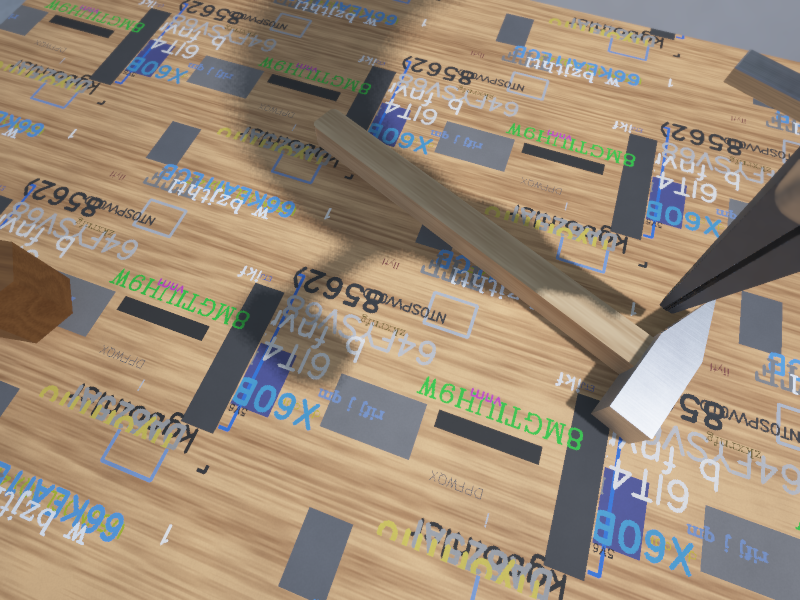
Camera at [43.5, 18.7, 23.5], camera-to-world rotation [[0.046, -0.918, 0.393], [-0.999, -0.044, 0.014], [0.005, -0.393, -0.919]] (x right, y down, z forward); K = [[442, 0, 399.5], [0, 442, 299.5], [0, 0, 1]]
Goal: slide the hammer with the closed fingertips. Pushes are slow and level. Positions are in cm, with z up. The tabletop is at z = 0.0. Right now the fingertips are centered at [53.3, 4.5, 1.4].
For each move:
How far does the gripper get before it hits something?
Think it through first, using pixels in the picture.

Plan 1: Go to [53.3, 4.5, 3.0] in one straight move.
Path of the gripper's tip: [667, 306] to [684, 294]
Height above the table: 1.4 cm to 3.0 cm
Nothing is in the way.
Answer: All the way
